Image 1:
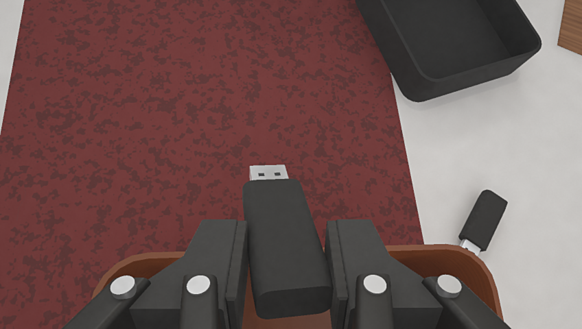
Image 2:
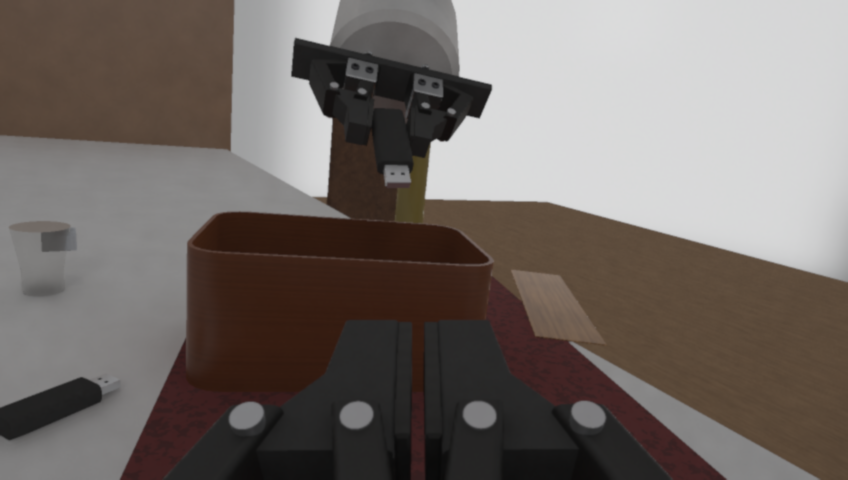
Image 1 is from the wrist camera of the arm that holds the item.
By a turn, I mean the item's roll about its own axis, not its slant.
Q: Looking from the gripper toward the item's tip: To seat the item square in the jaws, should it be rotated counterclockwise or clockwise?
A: Counterclockwise

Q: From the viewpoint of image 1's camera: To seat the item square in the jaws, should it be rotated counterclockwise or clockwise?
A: Counterclockwise

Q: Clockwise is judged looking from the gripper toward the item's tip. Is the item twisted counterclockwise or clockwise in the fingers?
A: Clockwise
